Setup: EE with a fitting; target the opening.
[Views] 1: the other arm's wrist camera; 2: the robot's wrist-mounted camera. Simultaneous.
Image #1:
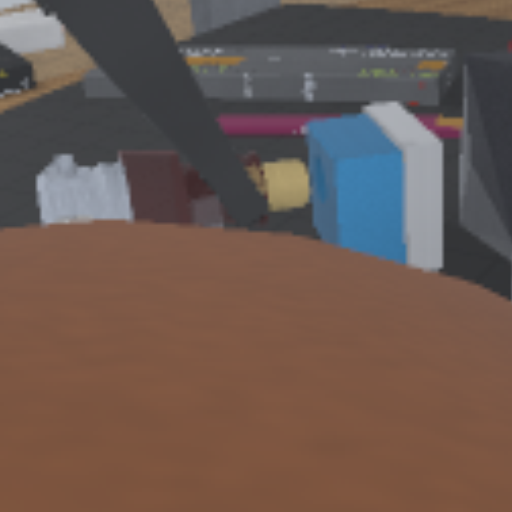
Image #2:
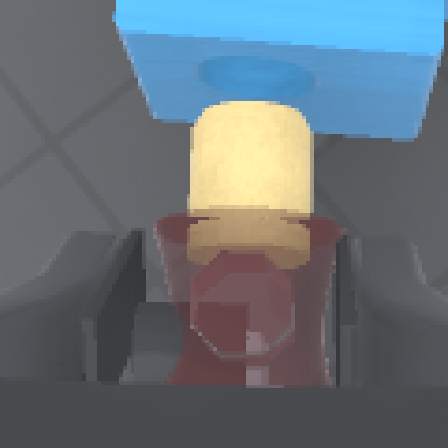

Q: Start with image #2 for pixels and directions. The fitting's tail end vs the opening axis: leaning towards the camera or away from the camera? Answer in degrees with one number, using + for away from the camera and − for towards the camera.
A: -2

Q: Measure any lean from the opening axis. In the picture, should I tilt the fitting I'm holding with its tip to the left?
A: No

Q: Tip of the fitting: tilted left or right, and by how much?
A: Left by 4°
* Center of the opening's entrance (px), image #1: (320, 179)
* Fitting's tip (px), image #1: (303, 182)
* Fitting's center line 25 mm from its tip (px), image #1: (218, 194)
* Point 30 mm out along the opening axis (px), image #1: (217, 194)
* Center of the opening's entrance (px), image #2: (256, 78)
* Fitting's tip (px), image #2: (252, 118)
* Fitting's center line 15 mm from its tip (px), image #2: (248, 245)
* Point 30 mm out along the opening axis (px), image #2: (230, 334)
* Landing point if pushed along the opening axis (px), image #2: (256, 78)
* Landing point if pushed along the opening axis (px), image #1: (320, 179)

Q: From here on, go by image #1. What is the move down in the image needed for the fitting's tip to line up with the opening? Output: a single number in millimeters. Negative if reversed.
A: -0.1

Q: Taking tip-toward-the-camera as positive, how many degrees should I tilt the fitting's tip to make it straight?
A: 5 degrees

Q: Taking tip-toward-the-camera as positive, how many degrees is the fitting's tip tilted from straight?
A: -5 degrees
